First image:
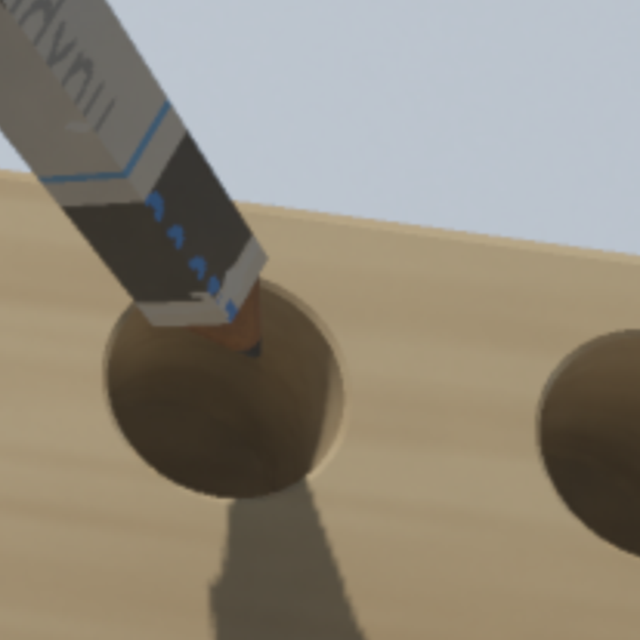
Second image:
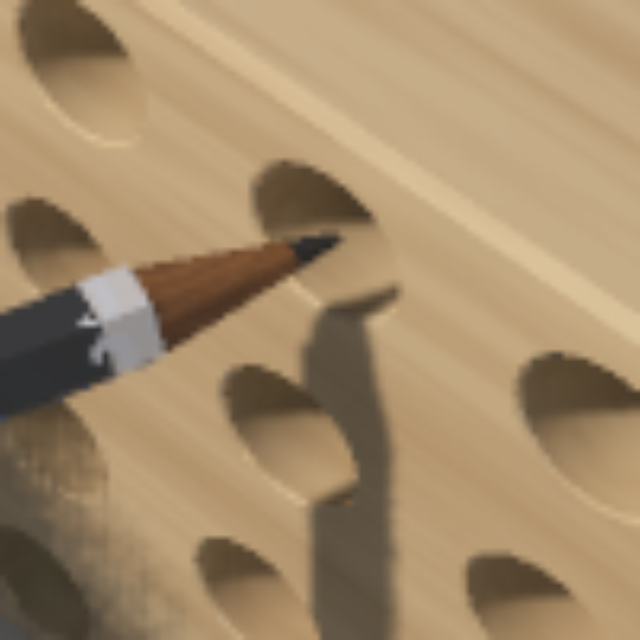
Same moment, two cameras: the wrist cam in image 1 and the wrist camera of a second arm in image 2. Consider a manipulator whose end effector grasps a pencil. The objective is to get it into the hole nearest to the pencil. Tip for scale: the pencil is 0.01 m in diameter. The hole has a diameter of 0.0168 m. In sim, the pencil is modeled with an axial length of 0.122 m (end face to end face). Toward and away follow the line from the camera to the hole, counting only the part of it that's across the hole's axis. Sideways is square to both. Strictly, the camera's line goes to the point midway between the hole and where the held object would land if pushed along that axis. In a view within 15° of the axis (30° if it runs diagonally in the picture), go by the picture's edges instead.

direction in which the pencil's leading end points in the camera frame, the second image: [0.93, -0.34, 0.12]
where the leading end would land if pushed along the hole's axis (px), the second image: (342, 235)
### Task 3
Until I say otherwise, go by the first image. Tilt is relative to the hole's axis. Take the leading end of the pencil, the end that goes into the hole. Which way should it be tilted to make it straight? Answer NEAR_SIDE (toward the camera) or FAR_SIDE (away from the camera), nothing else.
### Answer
NEAR_SIDE
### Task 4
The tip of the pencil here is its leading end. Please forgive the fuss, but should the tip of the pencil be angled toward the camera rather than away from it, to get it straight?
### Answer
Yes
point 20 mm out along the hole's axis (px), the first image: (280, 277)
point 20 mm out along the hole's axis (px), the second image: (175, 363)
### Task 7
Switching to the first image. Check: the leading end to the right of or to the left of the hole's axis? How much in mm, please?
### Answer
right, 1 mm
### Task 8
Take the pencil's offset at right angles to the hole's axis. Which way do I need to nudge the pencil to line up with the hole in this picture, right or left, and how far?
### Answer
Left, 1 mm
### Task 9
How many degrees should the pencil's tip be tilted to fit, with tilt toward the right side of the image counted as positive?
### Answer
-18°
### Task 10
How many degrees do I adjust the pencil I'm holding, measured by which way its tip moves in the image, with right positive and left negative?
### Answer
-18°
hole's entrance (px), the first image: (226, 384)
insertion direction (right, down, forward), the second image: [0.75, -0.51, 0.42]
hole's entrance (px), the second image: (323, 243)
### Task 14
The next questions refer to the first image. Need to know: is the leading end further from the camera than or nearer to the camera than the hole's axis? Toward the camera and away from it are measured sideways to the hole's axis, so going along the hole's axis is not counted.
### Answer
further
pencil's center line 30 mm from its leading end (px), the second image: (36, 354)
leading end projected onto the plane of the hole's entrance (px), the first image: (253, 353)
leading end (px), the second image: (339, 237)
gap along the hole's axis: 0 mm
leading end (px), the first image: (254, 351)
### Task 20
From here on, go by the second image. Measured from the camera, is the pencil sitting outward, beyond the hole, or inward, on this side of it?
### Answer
Inward
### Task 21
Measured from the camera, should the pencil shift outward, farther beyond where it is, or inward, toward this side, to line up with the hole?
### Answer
Outward
